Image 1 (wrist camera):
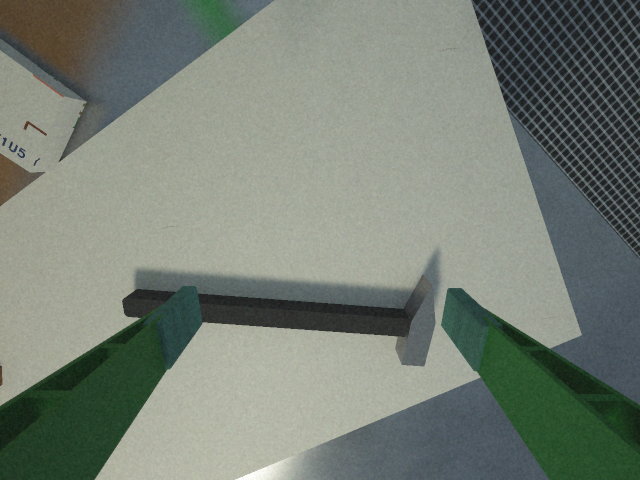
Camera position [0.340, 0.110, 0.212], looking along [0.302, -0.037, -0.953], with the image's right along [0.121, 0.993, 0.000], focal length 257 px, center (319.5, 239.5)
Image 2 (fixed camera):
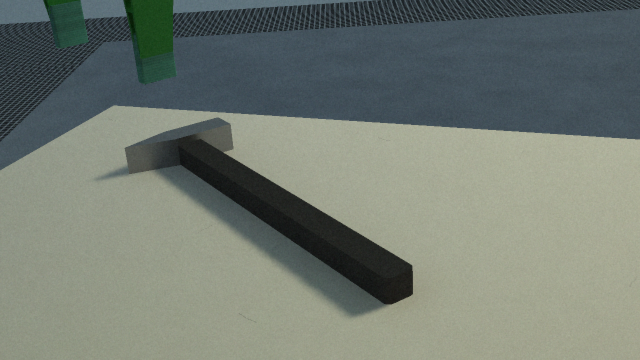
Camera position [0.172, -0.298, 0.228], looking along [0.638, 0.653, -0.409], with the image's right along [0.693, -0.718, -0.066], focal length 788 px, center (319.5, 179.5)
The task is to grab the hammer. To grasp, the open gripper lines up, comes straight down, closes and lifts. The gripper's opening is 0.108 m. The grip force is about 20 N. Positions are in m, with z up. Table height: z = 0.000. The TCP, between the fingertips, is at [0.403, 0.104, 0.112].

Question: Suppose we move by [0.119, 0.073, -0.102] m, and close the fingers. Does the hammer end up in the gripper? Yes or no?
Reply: Yes

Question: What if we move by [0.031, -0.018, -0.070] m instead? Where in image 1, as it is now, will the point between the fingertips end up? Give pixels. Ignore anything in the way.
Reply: [301, 293]

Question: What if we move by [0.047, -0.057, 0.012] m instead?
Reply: [211, 421]
